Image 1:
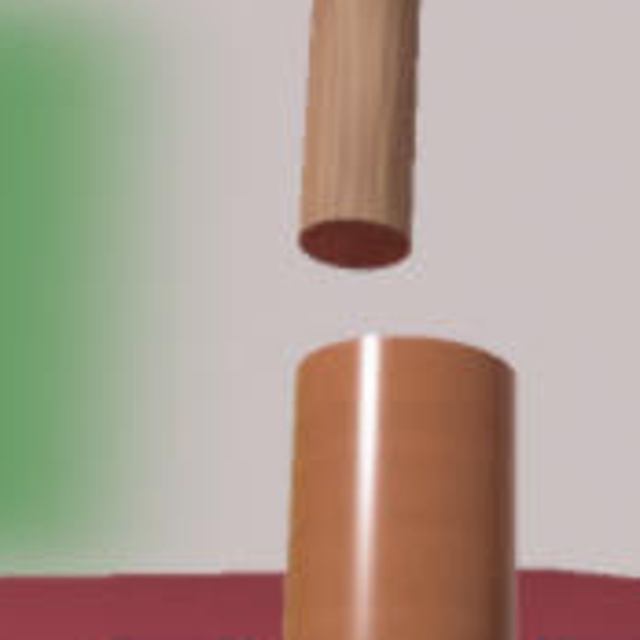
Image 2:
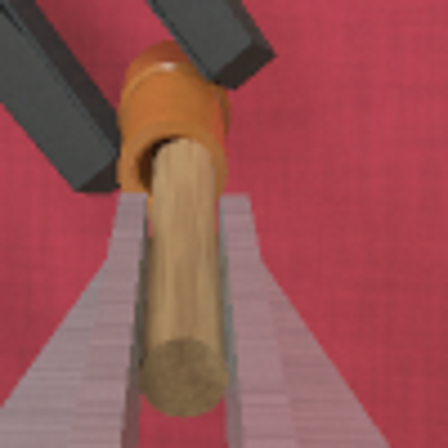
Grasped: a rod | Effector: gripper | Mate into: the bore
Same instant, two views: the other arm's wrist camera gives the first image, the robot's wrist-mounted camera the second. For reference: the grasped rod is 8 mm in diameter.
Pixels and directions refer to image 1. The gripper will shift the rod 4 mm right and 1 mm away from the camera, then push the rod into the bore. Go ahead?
Yes. It's already straight, so go ahead.
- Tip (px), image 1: (355, 245)
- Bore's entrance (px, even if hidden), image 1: (406, 379)
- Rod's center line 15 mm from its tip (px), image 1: (363, 61)
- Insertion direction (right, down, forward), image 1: [0.00, 0.96, -0.29]
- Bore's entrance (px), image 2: (172, 172)
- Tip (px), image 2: (184, 168)
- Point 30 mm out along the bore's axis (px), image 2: (170, 255)
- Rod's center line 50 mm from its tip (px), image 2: (183, 345)
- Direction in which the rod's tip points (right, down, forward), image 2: [0.01, -0.28, 0.96]
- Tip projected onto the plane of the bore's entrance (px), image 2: (184, 146)
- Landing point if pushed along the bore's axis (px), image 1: (350, 369)
